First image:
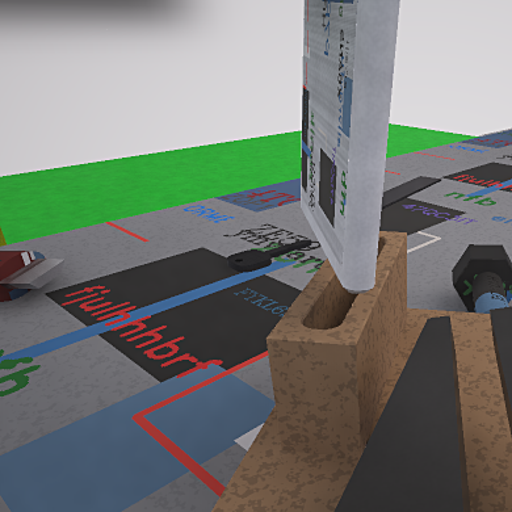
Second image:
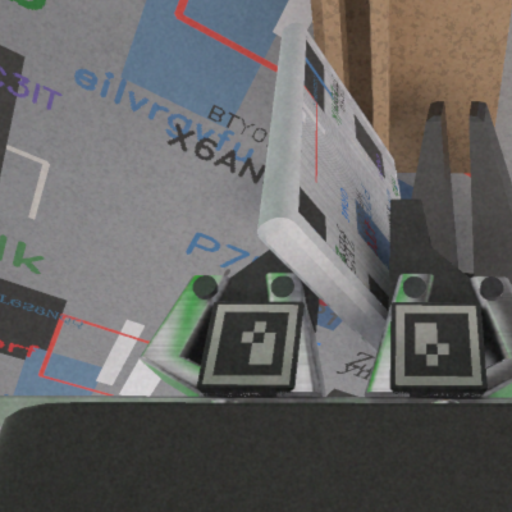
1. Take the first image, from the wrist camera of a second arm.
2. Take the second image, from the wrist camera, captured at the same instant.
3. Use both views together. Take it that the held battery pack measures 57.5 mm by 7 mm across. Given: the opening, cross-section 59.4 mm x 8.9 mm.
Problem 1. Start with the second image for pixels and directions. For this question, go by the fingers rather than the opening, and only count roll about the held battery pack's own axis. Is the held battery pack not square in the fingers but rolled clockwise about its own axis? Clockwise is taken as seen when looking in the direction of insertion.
no
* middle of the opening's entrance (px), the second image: [357, 82]

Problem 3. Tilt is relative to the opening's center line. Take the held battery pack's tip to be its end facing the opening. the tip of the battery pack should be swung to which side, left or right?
right

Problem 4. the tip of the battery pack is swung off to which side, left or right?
left

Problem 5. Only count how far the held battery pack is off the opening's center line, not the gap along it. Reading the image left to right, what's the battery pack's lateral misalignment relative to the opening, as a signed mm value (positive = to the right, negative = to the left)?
-3.6 mm

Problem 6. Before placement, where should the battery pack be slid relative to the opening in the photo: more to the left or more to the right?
It should be slid more to the right.
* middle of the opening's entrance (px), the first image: [351, 273]
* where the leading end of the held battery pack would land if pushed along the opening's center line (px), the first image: [333, 276]
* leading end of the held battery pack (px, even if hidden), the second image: [343, 102]
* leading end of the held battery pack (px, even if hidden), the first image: [331, 245]
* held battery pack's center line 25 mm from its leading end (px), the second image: [346, 147]

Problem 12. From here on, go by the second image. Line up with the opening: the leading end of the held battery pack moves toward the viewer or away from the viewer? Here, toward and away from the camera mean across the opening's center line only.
toward

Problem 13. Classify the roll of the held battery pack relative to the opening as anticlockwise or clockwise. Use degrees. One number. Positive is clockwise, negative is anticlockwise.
-28
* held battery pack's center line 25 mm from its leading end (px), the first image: [336, 144]
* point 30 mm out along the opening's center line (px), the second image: [351, 134]

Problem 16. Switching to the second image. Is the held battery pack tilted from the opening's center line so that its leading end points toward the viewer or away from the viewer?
away

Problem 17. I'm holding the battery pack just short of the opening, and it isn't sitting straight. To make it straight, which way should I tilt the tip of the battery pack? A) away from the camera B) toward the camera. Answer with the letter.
B
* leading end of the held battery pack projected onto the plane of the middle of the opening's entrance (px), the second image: [345, 88]
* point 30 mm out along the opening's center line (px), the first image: [344, 157]
